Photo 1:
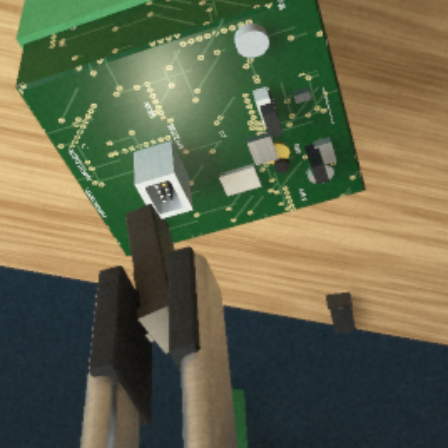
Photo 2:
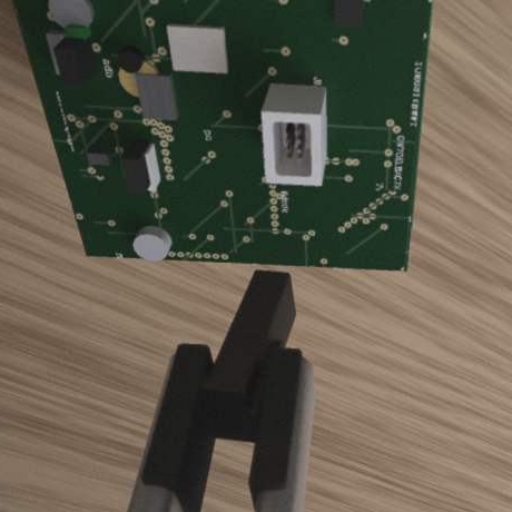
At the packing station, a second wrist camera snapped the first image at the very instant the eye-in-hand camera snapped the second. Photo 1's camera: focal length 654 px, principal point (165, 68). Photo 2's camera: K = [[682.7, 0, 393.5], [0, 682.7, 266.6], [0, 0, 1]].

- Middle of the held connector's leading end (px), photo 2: (276, 292)

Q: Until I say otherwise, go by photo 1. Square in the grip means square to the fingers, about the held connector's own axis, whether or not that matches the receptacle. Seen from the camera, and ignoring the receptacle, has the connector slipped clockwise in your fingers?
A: No

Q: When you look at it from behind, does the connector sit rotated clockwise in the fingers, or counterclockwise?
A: counterclockwise
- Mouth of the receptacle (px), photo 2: (292, 150)
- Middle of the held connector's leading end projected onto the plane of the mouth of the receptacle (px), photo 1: (144, 154)

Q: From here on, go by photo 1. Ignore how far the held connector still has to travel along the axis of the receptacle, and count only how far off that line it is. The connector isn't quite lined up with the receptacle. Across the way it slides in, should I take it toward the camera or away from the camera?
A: away
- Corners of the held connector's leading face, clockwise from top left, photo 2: (254, 268), (290, 271), (297, 315), (263, 312)

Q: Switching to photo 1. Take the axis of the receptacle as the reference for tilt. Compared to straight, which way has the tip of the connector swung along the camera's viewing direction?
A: Away from the camera
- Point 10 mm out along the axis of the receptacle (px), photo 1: (166, 228)
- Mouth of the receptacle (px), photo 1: (164, 197)

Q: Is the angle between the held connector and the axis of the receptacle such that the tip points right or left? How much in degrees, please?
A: Left, 6.4°

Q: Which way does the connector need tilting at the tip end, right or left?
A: Right

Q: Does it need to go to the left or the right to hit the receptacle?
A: right
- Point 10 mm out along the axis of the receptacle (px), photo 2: (285, 178)
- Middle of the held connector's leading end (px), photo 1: (148, 223)
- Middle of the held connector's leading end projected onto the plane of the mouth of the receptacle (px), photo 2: (291, 222)
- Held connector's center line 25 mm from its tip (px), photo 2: (232, 404)

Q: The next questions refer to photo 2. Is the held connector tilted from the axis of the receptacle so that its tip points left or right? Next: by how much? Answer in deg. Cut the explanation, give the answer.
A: Right, 6.9°

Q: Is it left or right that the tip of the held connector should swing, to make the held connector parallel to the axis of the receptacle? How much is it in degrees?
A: Left, 6.9°
